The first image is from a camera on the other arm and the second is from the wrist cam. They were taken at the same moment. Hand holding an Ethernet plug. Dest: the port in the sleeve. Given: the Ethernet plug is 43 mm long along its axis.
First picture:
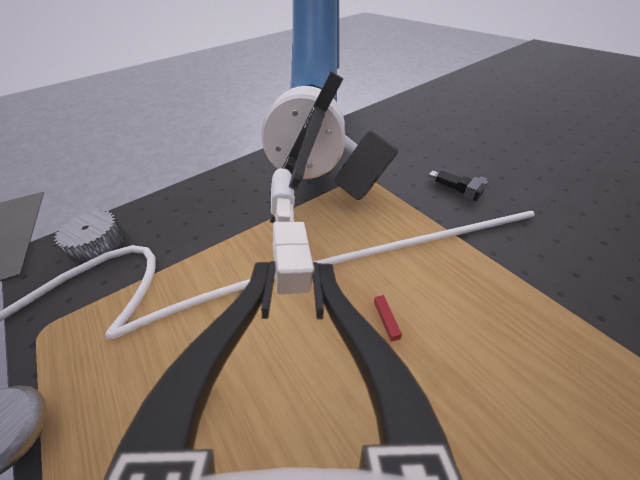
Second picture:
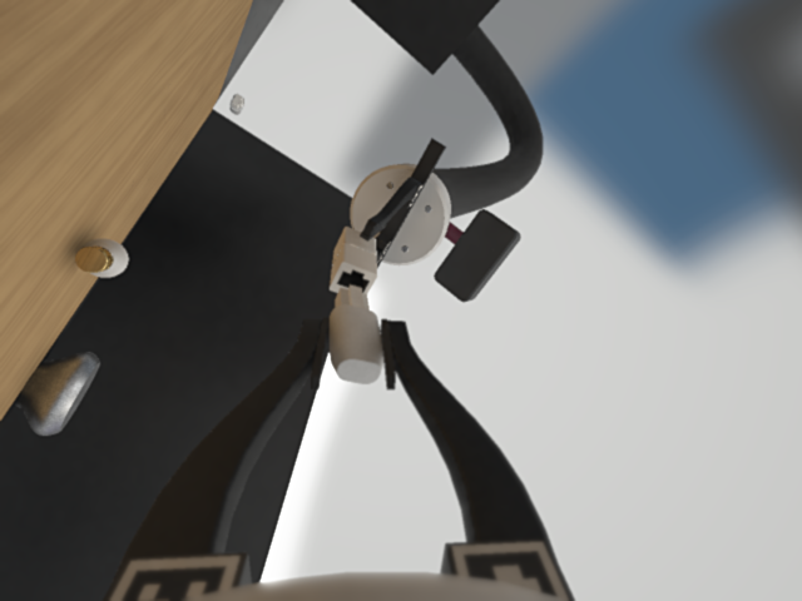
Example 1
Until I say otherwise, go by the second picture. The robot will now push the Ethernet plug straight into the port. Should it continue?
Not yet. Swing the Ethernet plug's tail end 5° to the left and 2° away from the viewer, pivoting on its tip. Turn it 4° clockwise, as seen from its tail end. Move the Ethernet plug 1 mm to the right and 2 mm toward the viewer. Then push it straight in.
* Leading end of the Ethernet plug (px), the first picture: (282, 224)
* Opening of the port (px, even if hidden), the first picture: (288, 234)
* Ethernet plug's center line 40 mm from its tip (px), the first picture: (282, 181)
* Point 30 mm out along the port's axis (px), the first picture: (283, 200)
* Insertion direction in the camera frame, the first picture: [0.17, 0.66, -0.73]
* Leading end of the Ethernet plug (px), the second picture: (351, 296)
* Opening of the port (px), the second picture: (353, 282)
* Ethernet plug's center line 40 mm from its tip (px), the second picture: (358, 365)
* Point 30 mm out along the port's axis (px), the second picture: (351, 329)
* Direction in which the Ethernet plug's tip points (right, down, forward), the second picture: [-0.16, -0.57, 0.81]
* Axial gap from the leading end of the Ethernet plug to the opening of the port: 8 mm
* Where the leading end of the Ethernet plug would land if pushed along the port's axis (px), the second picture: (351, 286)
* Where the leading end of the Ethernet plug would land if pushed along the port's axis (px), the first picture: (284, 234)

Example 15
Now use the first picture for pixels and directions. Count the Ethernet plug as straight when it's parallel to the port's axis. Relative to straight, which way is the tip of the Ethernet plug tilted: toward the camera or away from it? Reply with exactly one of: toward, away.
away

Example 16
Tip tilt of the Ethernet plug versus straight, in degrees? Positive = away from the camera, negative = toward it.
+3°
